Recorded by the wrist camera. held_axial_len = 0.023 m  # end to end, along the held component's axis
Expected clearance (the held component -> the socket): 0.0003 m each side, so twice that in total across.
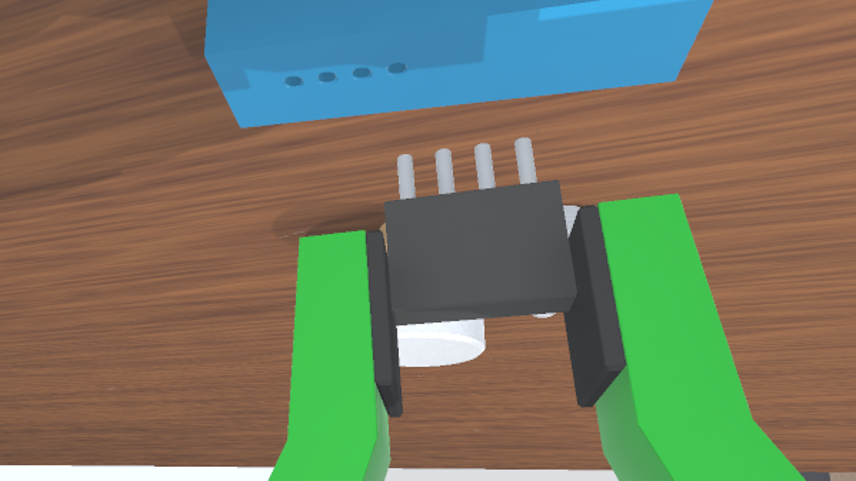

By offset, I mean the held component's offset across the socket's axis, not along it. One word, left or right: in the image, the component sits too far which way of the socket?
right
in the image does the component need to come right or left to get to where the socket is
left
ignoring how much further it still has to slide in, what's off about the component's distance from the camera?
it's too close
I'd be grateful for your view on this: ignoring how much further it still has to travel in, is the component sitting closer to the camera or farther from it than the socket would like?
closer
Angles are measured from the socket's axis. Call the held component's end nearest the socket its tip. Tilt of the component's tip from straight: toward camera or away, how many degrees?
Away, 2°
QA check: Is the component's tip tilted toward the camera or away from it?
The tip is tilted 2° away from the camera.
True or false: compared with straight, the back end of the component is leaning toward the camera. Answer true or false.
true
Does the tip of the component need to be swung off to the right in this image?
Yes.
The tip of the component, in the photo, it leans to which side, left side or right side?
left
